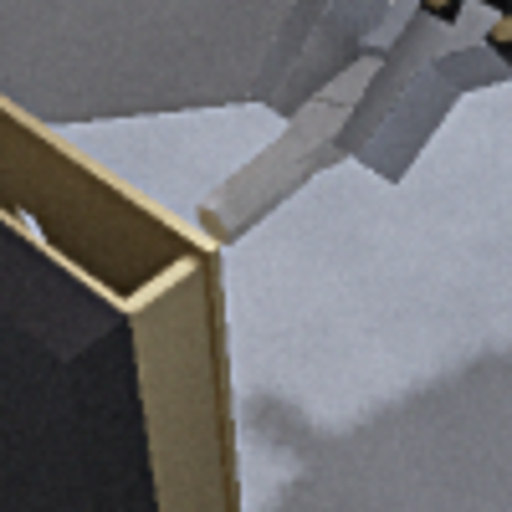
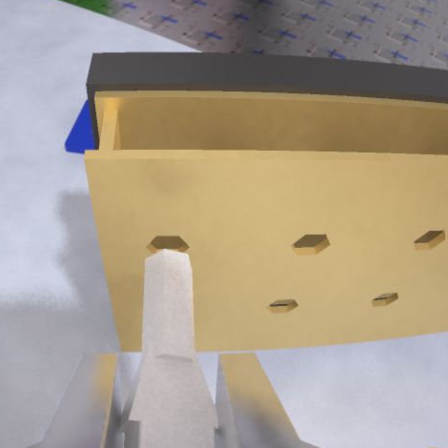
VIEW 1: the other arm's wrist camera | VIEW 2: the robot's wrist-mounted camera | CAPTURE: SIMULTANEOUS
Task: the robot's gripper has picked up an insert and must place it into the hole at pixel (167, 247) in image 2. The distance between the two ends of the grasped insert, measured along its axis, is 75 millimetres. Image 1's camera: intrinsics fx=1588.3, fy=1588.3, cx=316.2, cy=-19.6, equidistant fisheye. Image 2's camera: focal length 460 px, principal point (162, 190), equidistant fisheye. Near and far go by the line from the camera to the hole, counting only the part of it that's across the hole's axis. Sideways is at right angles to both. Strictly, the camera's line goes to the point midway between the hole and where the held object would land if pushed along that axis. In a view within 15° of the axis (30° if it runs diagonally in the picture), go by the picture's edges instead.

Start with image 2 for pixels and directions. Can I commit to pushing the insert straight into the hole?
Not yet. Tilt the insert's rear end 4° away from the viewer, pivoting on its tip. Twist it 19° anticlockwise, as seen from its rear end. Move the insert 14 mm away from the viewer. Then slide it straight in.
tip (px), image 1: (212, 225)
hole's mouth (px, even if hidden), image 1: (165, 317)
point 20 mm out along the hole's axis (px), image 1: (241, 259)
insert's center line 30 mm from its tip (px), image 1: (324, 135)
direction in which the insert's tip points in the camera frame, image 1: [-0.68, 0.50, -0.54]
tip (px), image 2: (168, 263)
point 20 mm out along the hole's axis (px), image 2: (168, 322)
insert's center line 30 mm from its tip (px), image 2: (168, 406)
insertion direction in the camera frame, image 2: [0.00, -0.75, 0.66]
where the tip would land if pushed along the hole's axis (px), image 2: (168, 211)
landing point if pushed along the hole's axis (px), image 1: (159, 264)
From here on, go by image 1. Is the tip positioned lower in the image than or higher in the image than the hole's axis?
higher
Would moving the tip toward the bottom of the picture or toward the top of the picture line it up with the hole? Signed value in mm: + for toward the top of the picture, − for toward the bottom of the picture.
-8
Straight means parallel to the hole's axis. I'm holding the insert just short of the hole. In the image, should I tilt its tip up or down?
Up
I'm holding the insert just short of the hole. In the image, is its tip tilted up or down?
Down
